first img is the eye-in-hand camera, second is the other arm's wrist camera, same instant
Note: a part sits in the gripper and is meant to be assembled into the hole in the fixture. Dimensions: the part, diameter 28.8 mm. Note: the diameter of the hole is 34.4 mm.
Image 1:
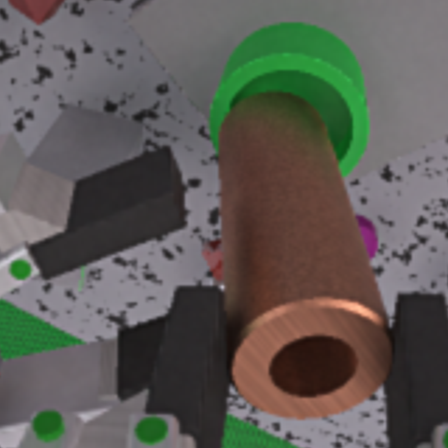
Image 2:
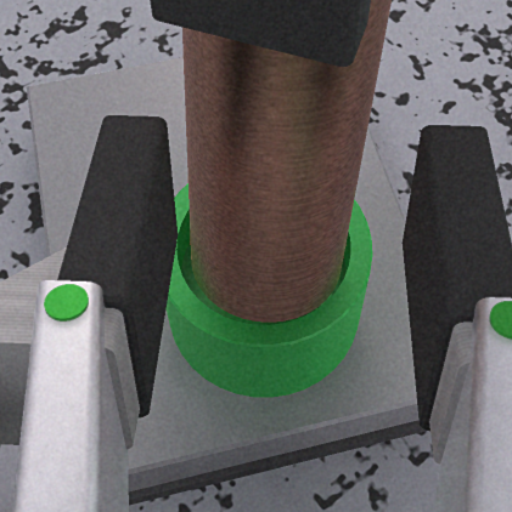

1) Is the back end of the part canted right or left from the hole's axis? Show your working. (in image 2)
Tip at (266, 257)
30 mm back along its center line: (274, 150)
If it were straight, that would be at (266, 170)
The difference has a component of 7.7 px right
At about 6.12 px/mm, that's 7.7 / 6.12 = 1.3 mm
Its back end leans asin(1.3 / 30) = 2° that way, so its tip points left
Answer: Right

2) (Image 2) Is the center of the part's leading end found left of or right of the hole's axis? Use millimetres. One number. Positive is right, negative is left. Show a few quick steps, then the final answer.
Tip at (266, 257), hole at (263, 244)
Gap along the axis ≈ 3.1 mm
Pushed straight in, it lands at (266, 265)
Its miss has a component of 2.8 px right
Scale that way ≈ 5.11 px/mm
Offset = 2.8 / 5.11 = 0.5 mm
Answer: 0.5

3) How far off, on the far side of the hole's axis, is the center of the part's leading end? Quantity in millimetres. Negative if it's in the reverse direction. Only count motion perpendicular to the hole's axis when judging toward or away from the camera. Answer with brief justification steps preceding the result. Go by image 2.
Image 2: tip at (266, 257), hole at (263, 244)
Image 1: tip at (272, 140), hole at (288, 129)
Let g be the gap along the axis, d the offset away from image 2's camera, and s the offset to the right in image 2
s ≈ 0.5 mm
In image 2 it looks -2.6 mm out along the axis: 0.48 g + 0.88 d = -2.6
In image 1 it looks 3.5 mm out along the axis: 0.44 g - 0.36 d + 0.82 s = 3.5
Solving: g = 3.2 mm, d = -4.7 mm
Answer: -4.7

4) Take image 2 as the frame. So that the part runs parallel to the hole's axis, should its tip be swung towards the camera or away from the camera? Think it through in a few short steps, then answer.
If it were straight, the part would be seen about 28° from end-on
It's seen about 36° from end-on
Its back end leans 36 - 28 = 8° away from the camera, so its tip points towards the camera
Answer: Away
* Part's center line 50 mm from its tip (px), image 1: (292, 251)
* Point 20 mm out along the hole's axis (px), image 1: (285, 165)
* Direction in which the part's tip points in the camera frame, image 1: [-0.09, -0.68, 0.72]
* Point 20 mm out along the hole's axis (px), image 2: (263, 190)
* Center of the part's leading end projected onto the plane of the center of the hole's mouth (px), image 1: (273, 135)
